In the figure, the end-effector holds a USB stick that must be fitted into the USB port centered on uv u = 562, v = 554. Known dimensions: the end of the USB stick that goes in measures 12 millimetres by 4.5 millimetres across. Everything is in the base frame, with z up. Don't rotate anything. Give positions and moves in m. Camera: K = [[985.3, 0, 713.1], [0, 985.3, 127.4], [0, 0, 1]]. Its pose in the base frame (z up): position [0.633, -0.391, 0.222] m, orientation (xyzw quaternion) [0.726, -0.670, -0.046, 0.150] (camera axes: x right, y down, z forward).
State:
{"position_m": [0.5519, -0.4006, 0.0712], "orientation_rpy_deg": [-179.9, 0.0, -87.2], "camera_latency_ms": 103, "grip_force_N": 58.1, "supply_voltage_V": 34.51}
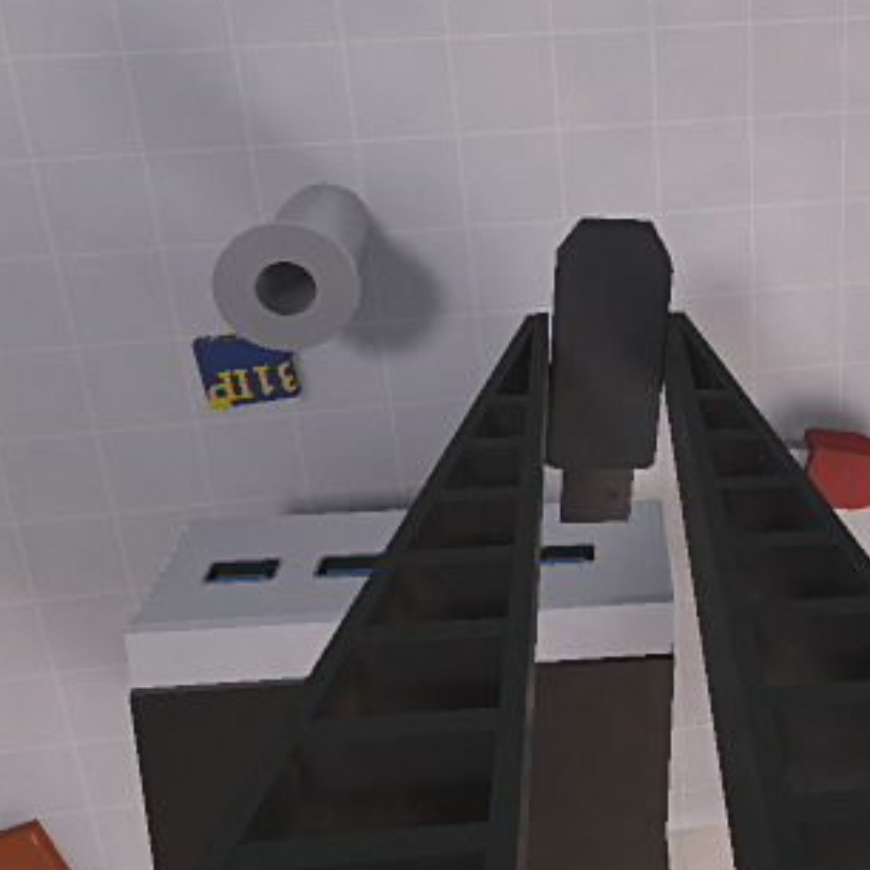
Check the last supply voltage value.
34.51 V
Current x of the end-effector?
0.5519 m
